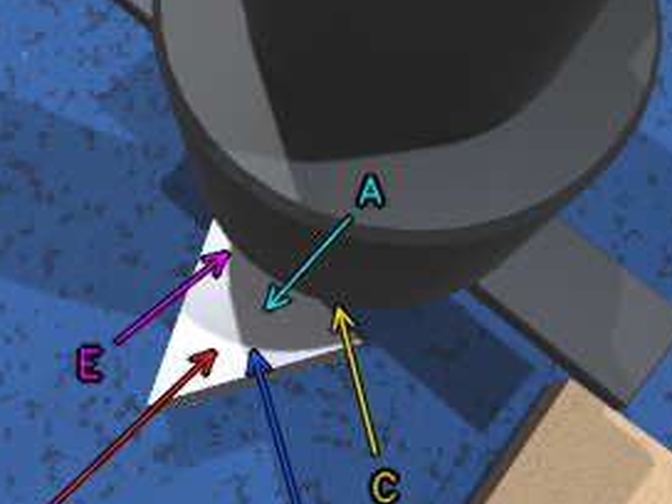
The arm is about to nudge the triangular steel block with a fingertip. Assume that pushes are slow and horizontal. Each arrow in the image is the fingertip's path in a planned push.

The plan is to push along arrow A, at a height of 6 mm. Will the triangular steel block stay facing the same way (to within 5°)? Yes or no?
Yes
